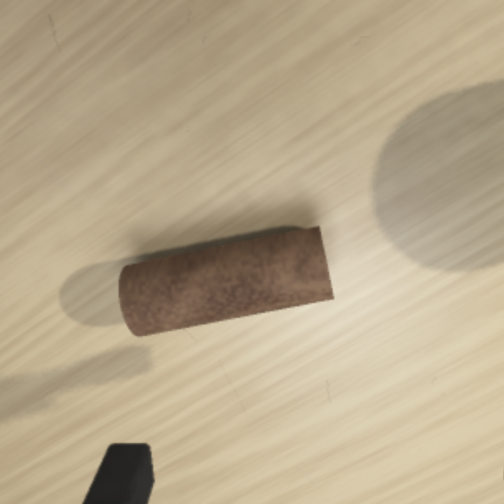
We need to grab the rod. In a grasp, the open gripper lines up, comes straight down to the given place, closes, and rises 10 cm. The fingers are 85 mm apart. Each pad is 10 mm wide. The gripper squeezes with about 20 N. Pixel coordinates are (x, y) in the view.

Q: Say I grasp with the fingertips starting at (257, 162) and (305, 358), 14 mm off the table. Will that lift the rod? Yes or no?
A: Yes
